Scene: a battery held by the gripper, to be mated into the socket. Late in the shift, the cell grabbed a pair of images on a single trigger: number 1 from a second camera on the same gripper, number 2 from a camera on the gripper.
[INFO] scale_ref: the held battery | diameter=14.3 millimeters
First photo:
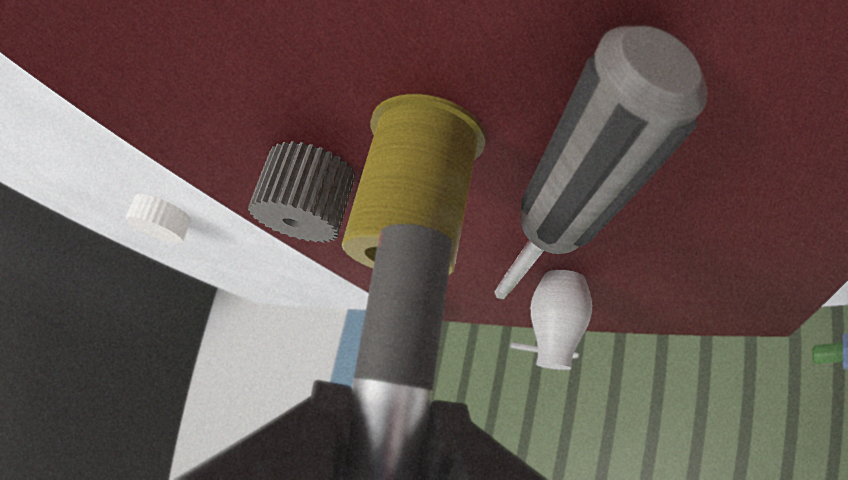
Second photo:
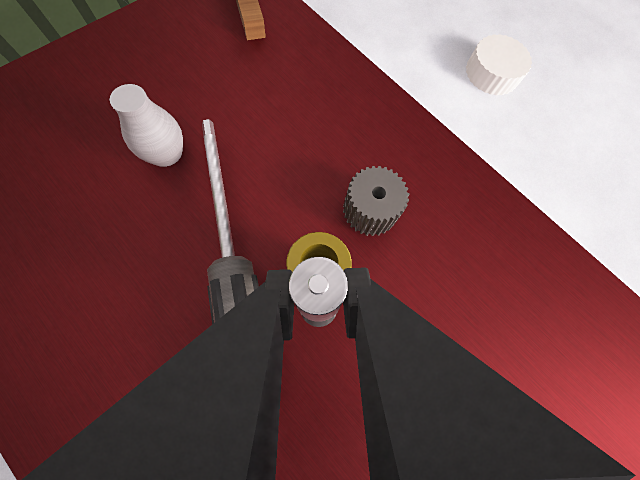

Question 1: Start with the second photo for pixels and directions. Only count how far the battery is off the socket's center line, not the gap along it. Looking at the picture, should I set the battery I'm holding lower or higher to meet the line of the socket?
higher
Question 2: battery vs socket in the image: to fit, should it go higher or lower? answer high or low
high
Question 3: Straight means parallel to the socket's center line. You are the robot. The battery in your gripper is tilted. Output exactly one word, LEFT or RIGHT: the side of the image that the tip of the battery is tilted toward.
RIGHT
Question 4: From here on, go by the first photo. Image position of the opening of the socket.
(397, 259)
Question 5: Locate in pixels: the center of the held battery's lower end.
(416, 237)
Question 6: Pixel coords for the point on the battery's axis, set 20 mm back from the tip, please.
(400, 338)
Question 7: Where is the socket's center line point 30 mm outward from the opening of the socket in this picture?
(367, 387)
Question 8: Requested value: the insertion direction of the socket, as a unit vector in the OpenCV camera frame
[0.20, -0.91, 0.35]
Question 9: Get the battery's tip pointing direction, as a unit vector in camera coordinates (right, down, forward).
[0.14, -0.92, 0.36]
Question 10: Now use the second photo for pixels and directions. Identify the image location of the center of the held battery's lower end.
(318, 308)
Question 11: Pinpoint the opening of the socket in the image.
(319, 262)
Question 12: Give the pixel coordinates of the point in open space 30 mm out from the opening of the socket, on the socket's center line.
(324, 237)
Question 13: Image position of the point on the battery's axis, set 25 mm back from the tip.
(318, 299)
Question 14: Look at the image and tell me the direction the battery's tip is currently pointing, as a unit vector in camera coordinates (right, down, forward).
[-0.02, 0.29, 0.96]
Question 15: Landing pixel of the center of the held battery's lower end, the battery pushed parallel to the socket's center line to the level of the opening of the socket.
(318, 308)
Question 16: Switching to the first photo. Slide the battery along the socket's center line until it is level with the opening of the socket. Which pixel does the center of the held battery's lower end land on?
(417, 235)
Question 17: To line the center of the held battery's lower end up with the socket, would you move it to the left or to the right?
left
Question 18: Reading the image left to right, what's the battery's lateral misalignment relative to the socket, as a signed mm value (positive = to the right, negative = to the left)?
+3 mm
